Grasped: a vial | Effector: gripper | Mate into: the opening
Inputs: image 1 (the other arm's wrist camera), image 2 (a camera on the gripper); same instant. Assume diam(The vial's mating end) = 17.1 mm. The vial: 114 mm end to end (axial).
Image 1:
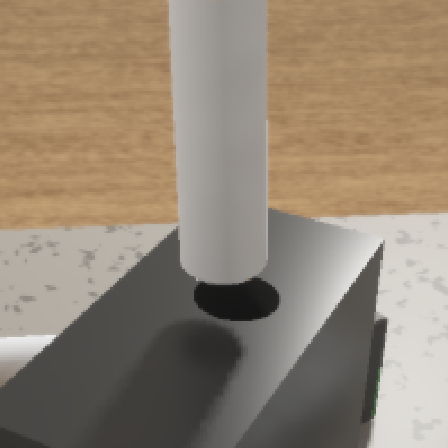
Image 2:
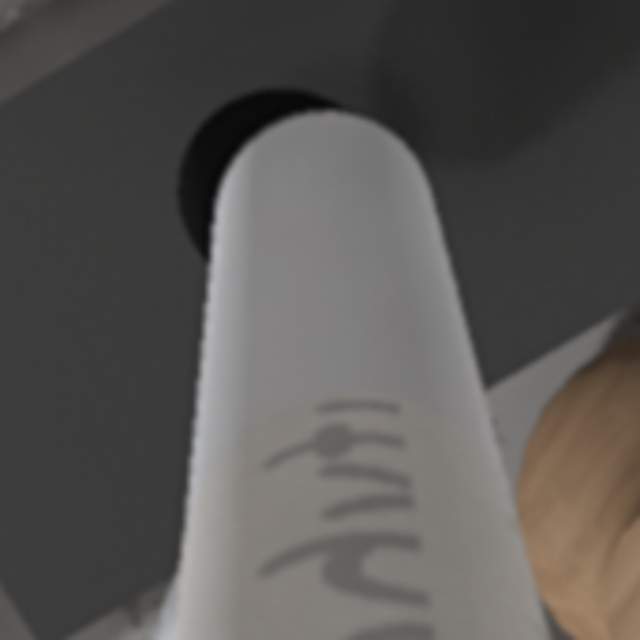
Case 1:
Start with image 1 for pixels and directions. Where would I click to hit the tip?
(223, 262)

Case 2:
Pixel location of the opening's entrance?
(236, 296)

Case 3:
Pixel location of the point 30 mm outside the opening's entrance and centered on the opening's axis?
(244, 163)

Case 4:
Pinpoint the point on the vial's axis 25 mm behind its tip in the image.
(221, 149)

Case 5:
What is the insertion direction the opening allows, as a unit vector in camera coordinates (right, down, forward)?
[-0.01, 0.90, 0.44]

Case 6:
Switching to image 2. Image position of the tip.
(324, 215)

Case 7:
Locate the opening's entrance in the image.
(281, 190)

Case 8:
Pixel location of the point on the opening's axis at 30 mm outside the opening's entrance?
(249, 315)

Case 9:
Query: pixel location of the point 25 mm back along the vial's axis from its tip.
(334, 329)

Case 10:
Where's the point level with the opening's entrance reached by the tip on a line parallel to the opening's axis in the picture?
(330, 180)

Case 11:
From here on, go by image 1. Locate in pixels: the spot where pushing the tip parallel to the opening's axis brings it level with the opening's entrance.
(221, 304)

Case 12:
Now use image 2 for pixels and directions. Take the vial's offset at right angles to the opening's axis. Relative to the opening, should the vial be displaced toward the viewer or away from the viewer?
Away from the viewer

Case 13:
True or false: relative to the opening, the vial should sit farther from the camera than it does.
True

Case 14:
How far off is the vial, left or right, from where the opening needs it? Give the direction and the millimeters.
3.9 mm right

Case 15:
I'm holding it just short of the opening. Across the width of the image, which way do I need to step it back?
To the left.

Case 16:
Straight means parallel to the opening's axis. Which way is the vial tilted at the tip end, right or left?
Left

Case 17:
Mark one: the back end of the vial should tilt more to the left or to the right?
left
